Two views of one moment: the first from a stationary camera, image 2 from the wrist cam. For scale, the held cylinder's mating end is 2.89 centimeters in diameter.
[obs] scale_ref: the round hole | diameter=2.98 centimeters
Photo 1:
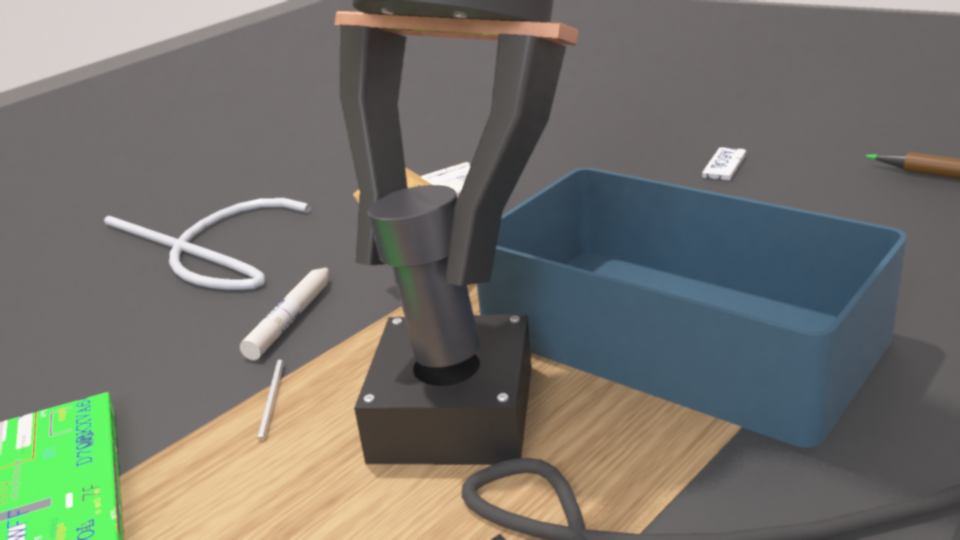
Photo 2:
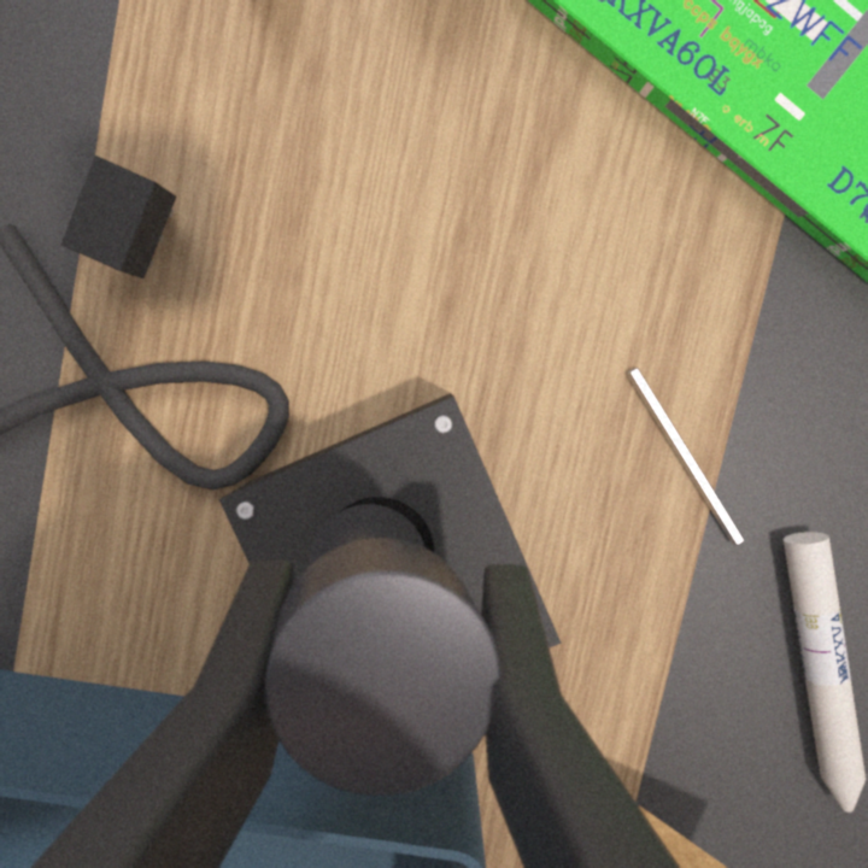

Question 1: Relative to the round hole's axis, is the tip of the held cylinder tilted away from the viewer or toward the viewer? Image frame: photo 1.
toward
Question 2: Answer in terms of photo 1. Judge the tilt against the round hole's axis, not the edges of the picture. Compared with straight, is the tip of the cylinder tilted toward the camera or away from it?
The tip is tilted 5° toward the camera.
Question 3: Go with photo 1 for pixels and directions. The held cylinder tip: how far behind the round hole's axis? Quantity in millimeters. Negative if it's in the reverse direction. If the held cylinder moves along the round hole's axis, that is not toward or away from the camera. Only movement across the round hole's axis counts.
-1.2
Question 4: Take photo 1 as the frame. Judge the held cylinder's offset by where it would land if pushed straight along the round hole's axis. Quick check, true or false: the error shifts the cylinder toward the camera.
True
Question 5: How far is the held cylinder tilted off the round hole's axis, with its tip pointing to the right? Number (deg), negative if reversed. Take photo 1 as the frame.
5
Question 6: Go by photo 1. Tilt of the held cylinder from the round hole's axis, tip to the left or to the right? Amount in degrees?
right, 5 degrees
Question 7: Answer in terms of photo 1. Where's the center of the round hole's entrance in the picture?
(446, 365)
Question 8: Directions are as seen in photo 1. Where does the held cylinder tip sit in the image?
(447, 349)
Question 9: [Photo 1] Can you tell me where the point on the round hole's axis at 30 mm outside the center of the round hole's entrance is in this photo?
(438, 307)
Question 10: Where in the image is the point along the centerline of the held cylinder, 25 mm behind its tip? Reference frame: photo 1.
(435, 298)
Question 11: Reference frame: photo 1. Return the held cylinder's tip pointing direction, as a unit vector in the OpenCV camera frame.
[0.19, 0.90, 0.40]
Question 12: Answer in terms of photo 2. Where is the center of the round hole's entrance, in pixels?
(378, 552)
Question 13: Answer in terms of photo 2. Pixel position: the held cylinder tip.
(368, 561)
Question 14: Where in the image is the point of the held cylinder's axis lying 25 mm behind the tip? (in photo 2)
(372, 593)
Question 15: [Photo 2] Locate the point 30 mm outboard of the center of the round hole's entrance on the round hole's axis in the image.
(368, 586)
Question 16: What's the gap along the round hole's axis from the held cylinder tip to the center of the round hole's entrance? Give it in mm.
9.2 mm
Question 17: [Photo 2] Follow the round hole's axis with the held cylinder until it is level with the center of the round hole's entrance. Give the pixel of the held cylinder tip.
(371, 551)
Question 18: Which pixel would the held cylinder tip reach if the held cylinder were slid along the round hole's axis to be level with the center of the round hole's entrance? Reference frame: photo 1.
(449, 367)
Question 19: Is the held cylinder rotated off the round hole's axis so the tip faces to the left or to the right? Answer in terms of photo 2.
left
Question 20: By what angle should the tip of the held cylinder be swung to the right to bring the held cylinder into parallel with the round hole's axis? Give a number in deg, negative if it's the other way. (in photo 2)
7
